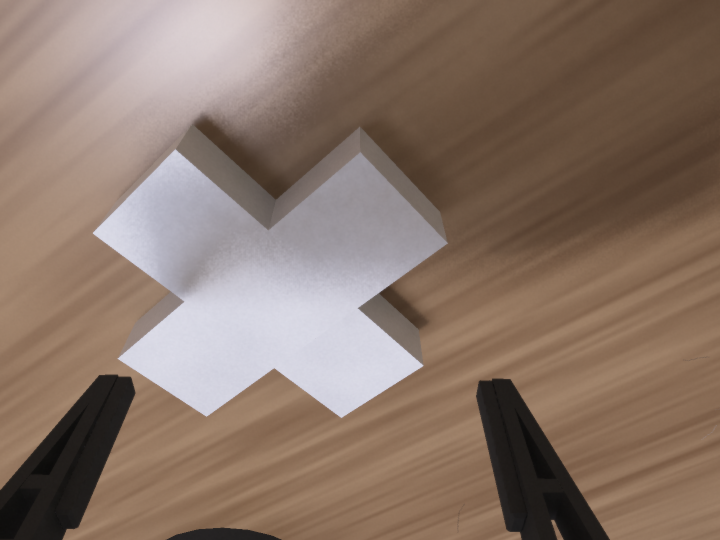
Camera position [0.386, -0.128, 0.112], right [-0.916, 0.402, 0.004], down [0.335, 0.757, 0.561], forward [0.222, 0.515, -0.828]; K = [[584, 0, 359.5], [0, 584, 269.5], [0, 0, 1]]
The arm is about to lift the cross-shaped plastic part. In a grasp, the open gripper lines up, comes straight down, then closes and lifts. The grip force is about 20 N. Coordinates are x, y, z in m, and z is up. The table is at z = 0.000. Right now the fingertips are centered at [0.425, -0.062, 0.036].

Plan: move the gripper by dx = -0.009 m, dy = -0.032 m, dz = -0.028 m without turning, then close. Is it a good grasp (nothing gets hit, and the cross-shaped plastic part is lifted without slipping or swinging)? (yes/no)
no

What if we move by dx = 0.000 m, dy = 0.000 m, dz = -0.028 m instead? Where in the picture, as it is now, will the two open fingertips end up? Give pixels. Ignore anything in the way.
[174, 291] and [455, 294]
